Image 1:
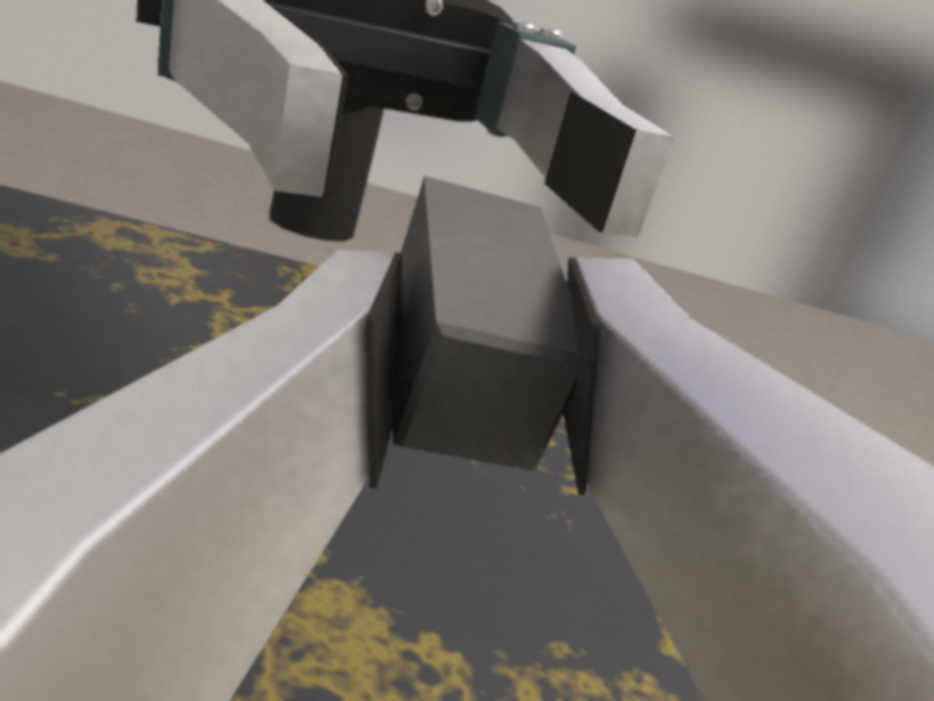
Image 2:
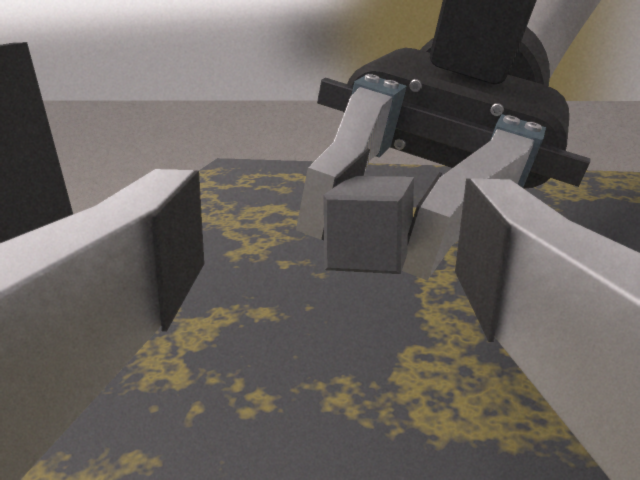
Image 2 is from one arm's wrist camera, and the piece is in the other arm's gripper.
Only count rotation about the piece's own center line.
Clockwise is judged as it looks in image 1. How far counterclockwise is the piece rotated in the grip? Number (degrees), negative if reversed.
-17
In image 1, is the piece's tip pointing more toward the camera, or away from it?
Away
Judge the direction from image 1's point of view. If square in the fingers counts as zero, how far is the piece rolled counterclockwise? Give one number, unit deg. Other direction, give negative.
-17
